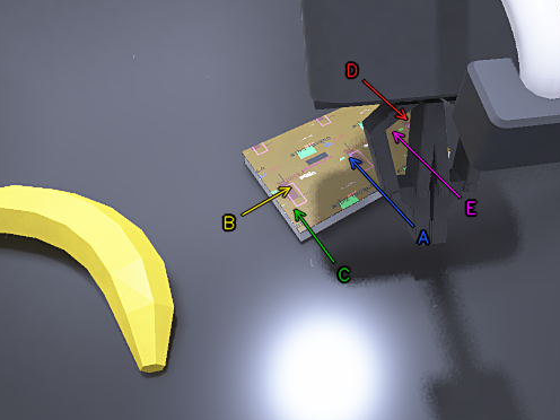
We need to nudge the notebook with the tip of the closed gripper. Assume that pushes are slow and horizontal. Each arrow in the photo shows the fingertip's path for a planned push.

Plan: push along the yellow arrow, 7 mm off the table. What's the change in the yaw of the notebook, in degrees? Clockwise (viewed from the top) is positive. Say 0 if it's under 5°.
0
